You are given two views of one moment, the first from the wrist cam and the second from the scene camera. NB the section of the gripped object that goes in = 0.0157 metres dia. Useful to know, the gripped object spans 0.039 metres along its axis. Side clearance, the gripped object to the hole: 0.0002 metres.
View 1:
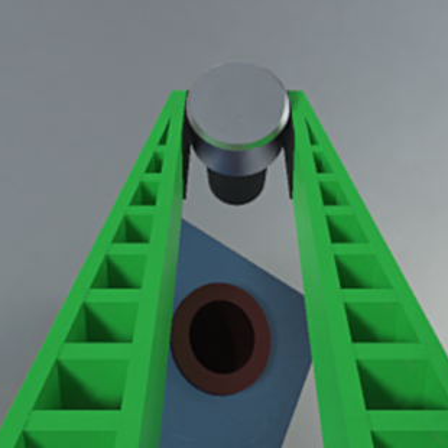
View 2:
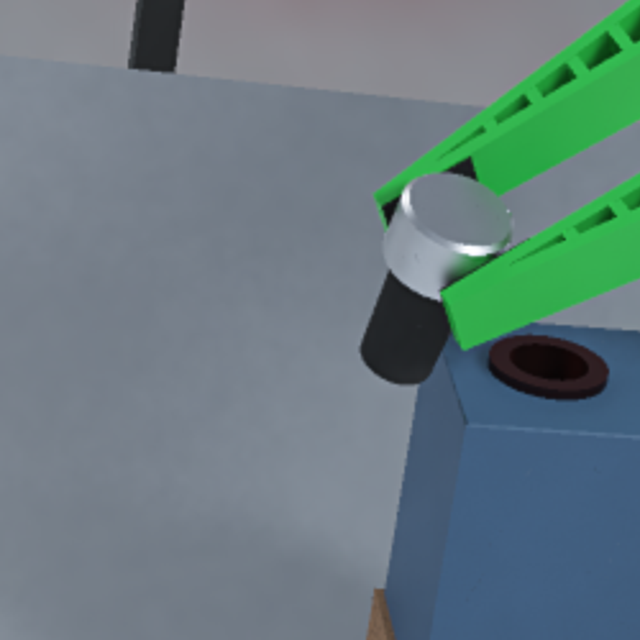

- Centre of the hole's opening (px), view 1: (222, 336)
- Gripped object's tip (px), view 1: (236, 178)
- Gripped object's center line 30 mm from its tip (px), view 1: (237, 121)
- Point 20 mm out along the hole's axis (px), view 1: (252, 315)
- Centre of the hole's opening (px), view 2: (549, 362)
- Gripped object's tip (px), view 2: (396, 357)
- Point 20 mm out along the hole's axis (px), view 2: (565, 269)
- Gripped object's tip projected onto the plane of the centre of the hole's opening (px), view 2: (392, 383)
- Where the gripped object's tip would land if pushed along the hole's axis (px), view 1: (229, 186)
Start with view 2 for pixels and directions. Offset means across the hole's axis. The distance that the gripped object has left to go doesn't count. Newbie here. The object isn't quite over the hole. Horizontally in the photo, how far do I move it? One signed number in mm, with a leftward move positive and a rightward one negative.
-29 mm
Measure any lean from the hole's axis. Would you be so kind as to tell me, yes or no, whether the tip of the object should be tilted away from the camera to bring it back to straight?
No
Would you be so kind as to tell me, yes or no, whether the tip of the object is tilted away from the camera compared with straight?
Yes
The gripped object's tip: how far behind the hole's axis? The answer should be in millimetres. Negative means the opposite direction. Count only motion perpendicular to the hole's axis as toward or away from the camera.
-22
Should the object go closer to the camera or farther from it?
Farther
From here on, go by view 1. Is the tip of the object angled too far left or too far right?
Too far right
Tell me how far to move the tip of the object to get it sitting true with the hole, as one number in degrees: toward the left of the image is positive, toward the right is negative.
19°
